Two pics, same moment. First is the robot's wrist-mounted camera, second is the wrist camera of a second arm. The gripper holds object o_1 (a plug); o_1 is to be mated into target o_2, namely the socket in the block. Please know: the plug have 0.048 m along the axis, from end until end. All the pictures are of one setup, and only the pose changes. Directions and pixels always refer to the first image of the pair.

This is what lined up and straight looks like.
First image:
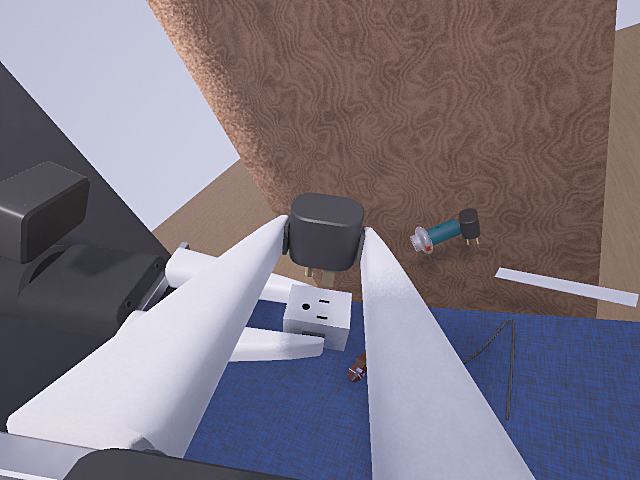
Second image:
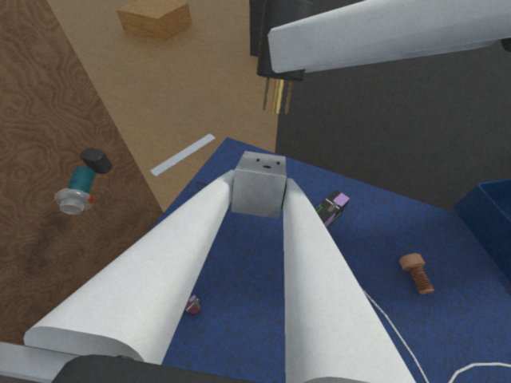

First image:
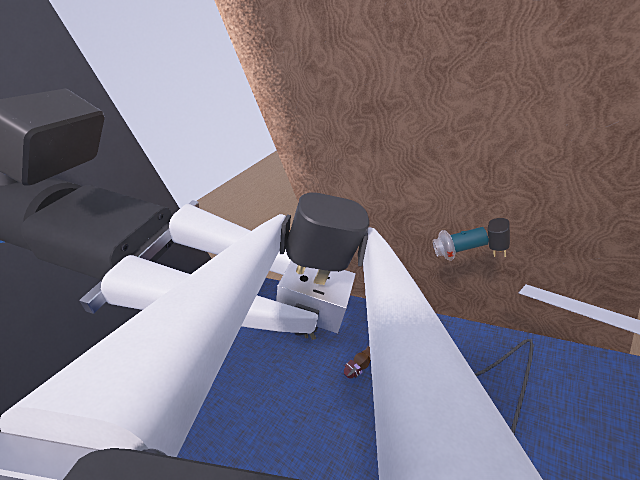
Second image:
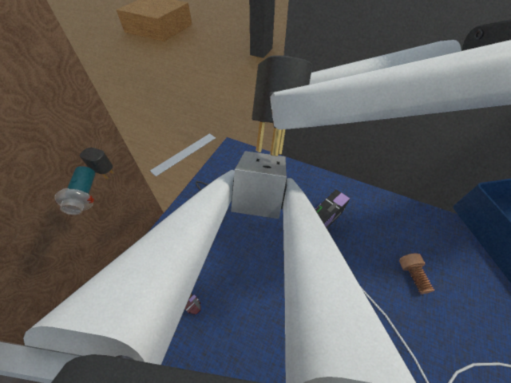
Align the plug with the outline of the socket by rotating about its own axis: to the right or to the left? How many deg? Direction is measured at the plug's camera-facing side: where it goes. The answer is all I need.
Left, 19°
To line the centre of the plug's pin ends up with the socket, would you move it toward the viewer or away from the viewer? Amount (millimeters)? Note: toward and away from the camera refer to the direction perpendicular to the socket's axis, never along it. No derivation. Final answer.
Away, 1 mm
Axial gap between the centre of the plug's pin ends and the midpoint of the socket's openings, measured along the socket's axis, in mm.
7 mm

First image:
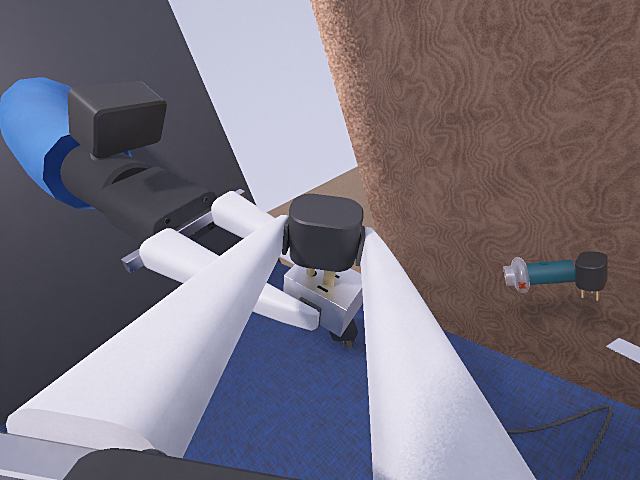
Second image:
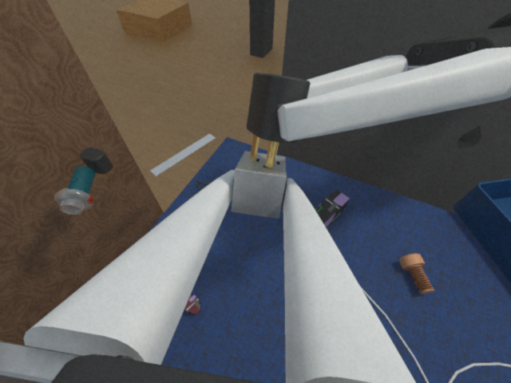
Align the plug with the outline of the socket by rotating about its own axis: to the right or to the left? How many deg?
Left, 25°
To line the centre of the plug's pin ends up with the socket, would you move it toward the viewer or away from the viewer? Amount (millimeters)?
Toward, 2 mm
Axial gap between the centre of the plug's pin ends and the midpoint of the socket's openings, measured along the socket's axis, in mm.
0 mm

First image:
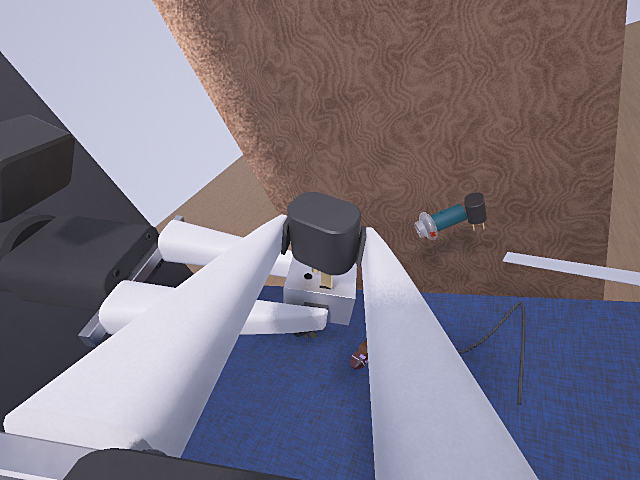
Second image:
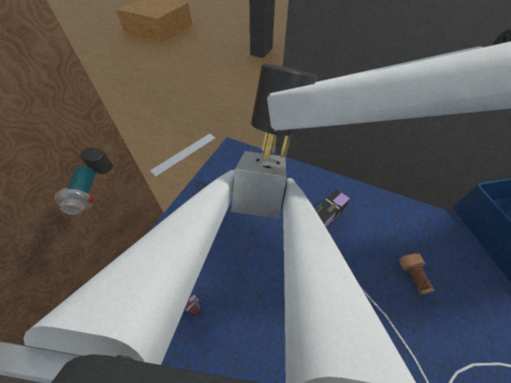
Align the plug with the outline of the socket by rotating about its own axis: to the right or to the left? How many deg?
Right, 23°
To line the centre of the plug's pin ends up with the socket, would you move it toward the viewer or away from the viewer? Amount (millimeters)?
Away, 1 mm
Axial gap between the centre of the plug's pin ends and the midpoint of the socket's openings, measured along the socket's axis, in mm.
5 mm

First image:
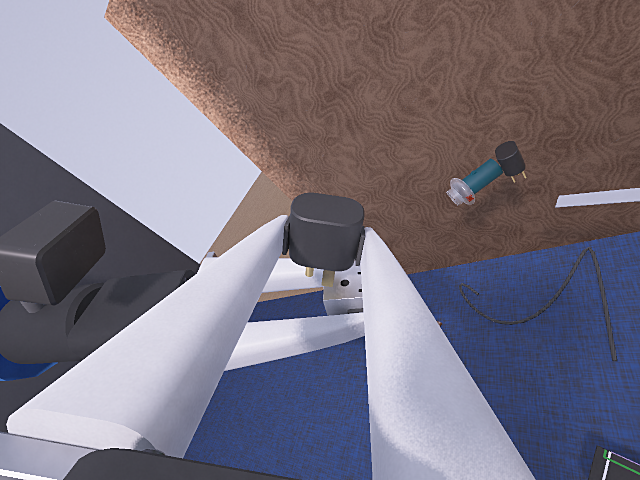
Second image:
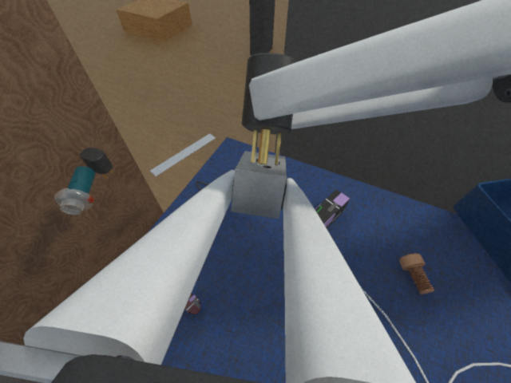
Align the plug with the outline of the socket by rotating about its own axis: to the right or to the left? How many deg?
Right, 4°
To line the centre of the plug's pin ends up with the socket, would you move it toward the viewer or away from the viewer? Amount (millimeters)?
Toward, 6 mm
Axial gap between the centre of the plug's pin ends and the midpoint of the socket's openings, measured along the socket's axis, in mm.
6 mm
